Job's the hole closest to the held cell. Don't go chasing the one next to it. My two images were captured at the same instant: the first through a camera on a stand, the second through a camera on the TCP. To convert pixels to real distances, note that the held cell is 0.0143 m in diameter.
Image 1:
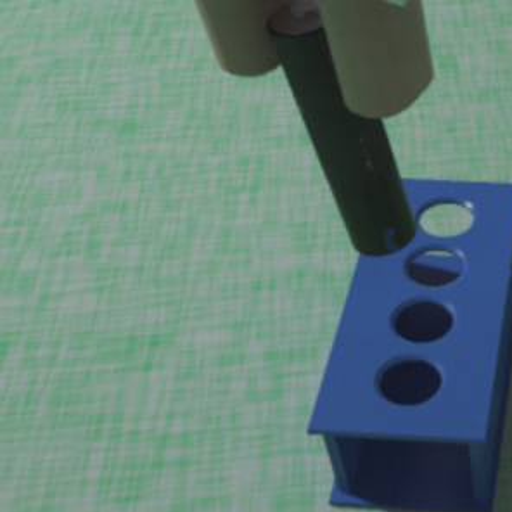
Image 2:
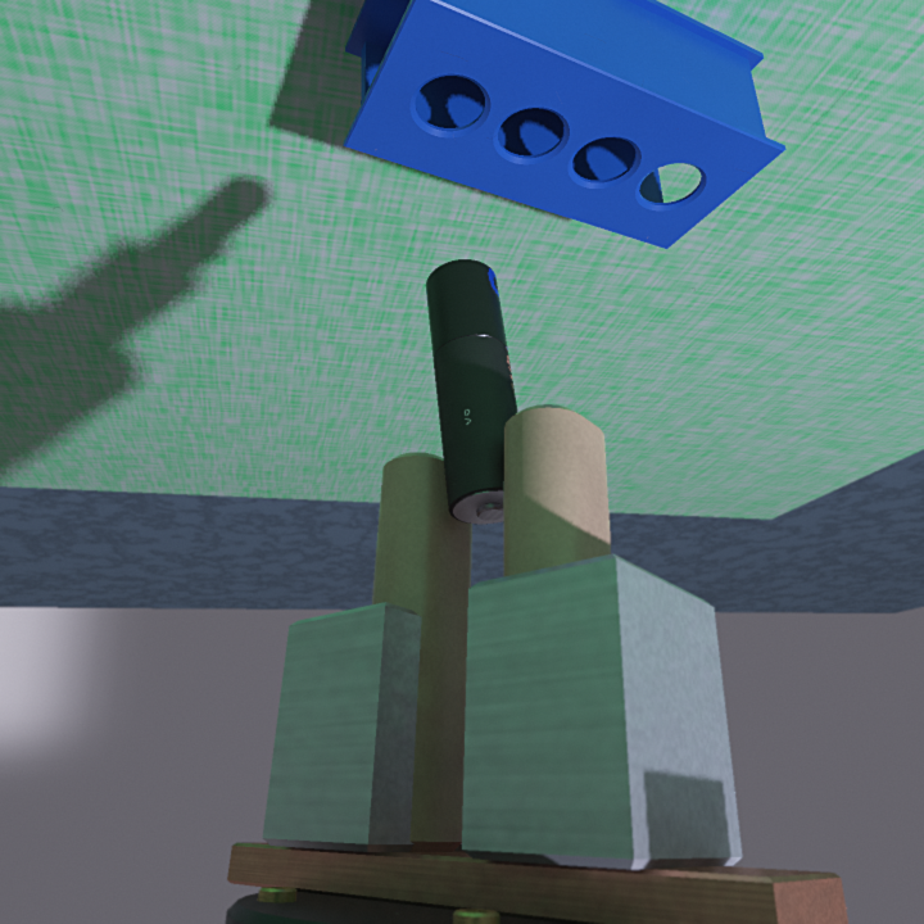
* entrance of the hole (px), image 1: [410, 379]
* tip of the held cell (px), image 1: [384, 235]
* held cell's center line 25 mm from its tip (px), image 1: [348, 135]
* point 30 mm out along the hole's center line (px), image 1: [395, 291]
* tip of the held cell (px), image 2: [461, 283]
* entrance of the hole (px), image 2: [450, 107]
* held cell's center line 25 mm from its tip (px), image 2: [474, 386]
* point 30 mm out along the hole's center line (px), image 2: [455, 218]
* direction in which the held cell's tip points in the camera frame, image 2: [-0.10, -0.87, 0.47]
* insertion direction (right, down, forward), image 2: [-0.04, -0.93, 0.36]
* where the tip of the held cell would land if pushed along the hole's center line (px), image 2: [453, 107]
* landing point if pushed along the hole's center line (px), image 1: [409, 378]

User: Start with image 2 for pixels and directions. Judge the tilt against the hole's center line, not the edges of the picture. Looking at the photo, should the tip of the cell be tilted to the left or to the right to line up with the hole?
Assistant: To the right.

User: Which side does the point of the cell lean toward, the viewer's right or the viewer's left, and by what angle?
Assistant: The viewer's left, 3.8°

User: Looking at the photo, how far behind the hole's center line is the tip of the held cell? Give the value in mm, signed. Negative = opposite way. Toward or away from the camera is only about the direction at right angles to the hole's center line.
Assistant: -0.1

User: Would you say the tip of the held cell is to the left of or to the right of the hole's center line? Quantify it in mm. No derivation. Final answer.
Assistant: 0.6 mm right

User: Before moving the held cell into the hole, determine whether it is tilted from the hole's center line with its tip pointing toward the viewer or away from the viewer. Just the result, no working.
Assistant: away

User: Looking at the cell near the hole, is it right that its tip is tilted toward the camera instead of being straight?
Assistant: No
